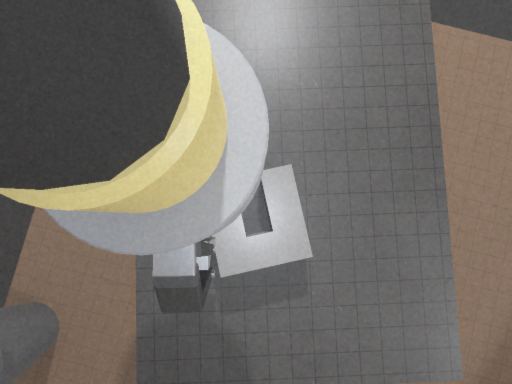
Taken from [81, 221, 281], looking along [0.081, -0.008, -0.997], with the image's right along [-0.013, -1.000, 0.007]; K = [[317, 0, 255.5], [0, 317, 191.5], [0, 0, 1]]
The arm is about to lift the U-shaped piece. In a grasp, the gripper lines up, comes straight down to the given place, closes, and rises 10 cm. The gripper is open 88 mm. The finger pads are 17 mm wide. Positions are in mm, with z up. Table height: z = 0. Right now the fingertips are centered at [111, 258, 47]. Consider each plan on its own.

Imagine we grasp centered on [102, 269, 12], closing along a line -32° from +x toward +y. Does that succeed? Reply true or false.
false

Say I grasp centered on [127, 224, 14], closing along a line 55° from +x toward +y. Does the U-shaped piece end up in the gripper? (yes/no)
no

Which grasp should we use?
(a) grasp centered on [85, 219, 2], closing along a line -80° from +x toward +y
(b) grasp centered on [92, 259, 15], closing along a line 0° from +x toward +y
(a)

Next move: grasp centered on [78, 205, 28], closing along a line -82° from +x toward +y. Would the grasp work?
No.

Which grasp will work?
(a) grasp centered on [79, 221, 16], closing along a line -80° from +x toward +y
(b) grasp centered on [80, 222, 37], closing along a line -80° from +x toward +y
(a)

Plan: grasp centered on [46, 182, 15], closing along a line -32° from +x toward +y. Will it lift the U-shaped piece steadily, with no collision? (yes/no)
no

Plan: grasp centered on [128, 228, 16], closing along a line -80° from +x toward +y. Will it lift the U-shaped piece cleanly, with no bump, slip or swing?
No

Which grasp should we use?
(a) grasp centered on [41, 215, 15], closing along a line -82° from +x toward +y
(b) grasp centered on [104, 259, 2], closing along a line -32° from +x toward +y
(a)
